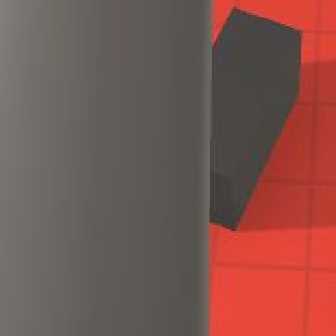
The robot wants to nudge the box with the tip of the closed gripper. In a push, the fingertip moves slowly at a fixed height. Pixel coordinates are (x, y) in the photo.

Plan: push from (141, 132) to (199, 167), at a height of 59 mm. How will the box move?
It slides, and turns counterclockwise by about 30° (seen from above).
